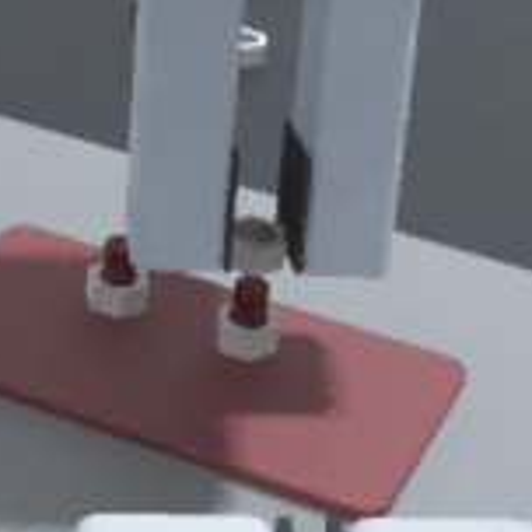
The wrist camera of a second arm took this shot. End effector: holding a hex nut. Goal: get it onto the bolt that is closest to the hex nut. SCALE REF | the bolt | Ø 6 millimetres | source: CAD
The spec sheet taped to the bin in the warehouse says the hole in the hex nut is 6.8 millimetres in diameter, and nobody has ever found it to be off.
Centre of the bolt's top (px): (252, 283)
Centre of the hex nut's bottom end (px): (250, 260)
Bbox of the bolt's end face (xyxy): [234, 274, 270, 293]
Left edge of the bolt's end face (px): (234, 281)
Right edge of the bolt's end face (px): (270, 286)
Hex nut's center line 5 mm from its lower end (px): (254, 232)
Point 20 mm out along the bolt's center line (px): (266, 174)
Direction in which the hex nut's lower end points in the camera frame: [-0.11, 0.84, 0.52]
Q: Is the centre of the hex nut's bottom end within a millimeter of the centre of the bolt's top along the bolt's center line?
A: No
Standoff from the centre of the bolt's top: 6 mm
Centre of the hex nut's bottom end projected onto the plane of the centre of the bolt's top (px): (246, 292)
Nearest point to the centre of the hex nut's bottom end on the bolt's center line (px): (256, 251)
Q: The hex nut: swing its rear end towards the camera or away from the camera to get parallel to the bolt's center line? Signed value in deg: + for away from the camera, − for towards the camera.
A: -1
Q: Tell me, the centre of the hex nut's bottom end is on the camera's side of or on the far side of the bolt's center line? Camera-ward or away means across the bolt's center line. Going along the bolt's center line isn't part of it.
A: Camera's side
